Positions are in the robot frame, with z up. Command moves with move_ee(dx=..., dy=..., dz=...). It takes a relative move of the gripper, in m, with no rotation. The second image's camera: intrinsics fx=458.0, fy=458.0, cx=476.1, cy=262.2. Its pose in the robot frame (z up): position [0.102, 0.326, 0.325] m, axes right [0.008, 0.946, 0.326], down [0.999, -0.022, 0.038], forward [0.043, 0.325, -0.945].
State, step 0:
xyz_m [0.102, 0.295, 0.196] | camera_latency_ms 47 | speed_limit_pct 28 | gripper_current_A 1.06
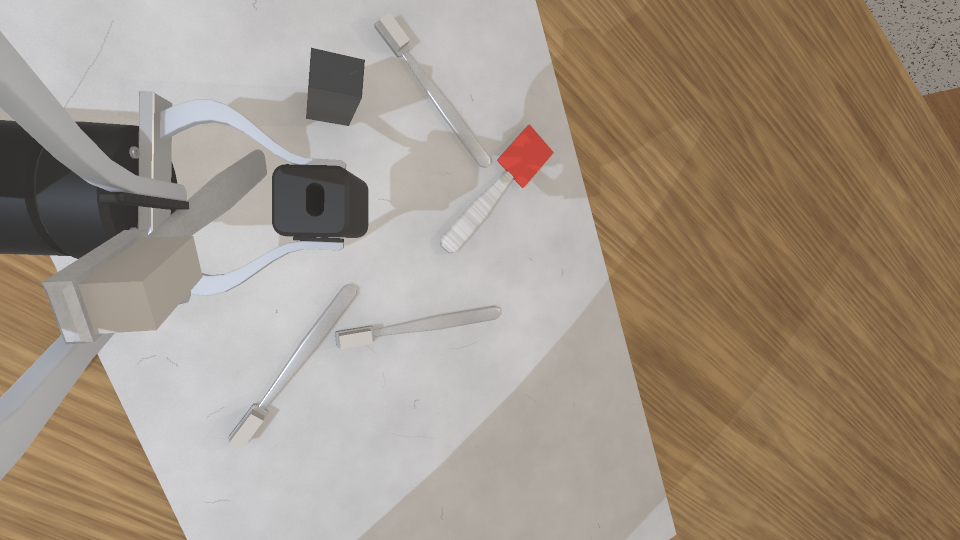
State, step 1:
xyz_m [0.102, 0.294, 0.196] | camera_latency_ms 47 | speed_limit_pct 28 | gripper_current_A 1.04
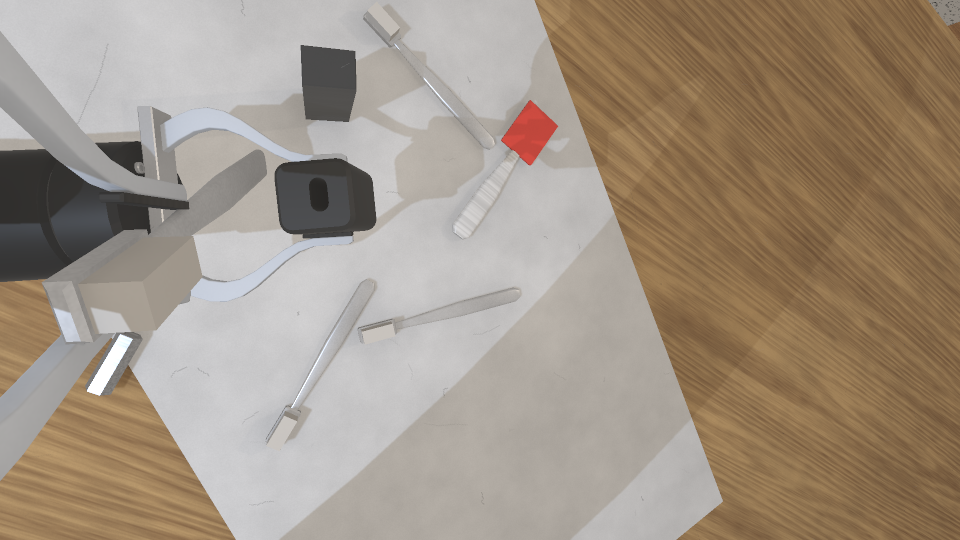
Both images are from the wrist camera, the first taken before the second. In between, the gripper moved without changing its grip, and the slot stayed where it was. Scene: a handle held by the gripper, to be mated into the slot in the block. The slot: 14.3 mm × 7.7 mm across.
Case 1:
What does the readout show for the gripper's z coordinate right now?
0.196 m
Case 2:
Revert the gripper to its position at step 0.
move_ee(dx=0.000, dy=0.001, dz=0.000)
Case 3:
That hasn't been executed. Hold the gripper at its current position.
move_ee(dx=0.000, dy=0.000, dz=0.000)
